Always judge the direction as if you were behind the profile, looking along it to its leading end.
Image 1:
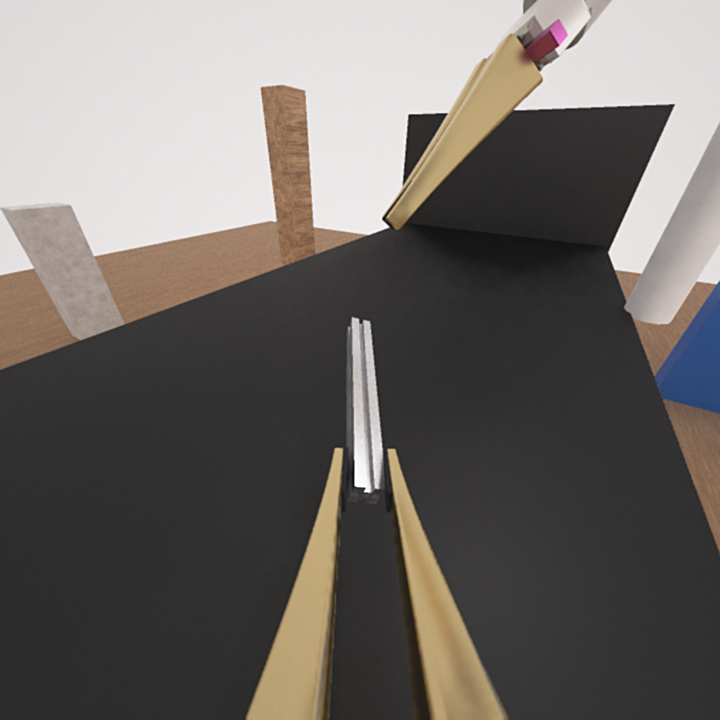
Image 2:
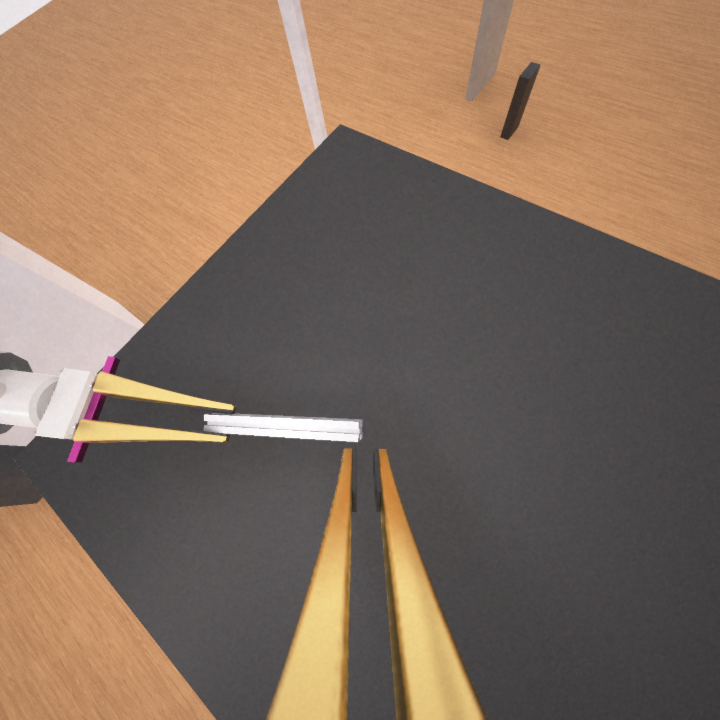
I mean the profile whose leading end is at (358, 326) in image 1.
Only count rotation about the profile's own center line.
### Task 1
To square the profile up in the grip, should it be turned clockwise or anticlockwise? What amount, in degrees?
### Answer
16.1° anticlockwise
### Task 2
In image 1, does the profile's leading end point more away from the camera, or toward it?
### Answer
away
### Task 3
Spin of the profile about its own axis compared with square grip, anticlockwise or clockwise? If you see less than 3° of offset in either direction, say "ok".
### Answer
clockwise
